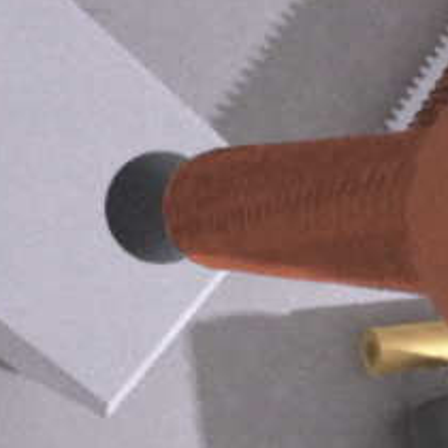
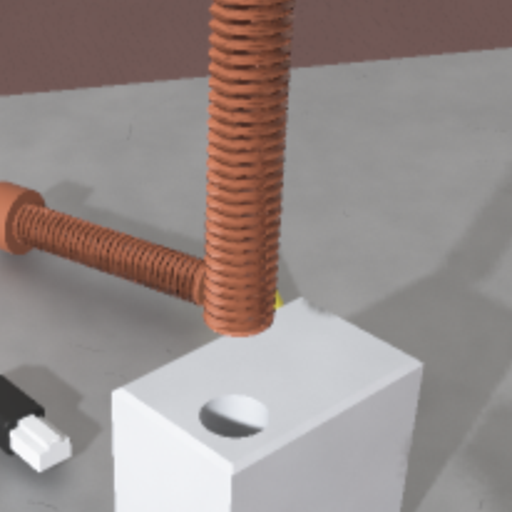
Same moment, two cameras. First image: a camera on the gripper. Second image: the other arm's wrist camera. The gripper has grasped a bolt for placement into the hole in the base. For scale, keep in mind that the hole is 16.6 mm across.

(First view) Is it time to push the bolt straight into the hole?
Yes. It's lined up and straight, so guide it straight in.
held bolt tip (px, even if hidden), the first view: (220, 208)
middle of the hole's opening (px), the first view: (162, 207)
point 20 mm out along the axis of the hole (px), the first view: (205, 208)
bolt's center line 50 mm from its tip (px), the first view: (382, 211)
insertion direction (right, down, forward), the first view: [-0.52, -0.01, 0.85]
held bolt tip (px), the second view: (238, 319)
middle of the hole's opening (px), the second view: (234, 416)
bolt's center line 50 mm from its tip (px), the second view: (248, 96)
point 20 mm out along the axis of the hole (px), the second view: (237, 343)
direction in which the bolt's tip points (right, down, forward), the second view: [0.01, 0.77, 0.64]
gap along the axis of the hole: 26.3 mm
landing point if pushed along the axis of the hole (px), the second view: (234, 415)
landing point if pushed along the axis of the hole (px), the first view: (162, 207)
